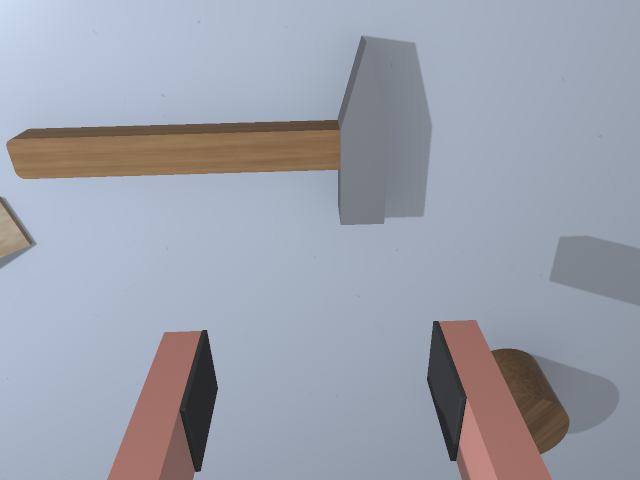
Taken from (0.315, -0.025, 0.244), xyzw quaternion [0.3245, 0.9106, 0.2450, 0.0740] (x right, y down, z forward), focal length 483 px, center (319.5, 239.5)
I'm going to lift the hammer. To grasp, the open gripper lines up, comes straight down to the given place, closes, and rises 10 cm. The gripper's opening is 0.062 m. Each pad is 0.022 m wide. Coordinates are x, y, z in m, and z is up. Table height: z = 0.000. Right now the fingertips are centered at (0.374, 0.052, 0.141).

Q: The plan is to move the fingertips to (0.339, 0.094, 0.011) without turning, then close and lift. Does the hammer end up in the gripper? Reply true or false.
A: false

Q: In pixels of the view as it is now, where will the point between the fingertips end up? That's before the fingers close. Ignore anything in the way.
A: (415, 198)

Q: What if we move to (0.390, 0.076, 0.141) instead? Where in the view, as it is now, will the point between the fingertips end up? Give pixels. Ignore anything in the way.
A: (329, 423)

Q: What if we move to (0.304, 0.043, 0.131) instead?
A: (512, 171)

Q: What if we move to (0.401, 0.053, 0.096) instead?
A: (265, 310)

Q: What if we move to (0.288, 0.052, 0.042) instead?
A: (477, 86)

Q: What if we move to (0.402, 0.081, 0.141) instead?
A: (307, 448)

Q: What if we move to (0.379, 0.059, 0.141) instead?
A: (321, 376)
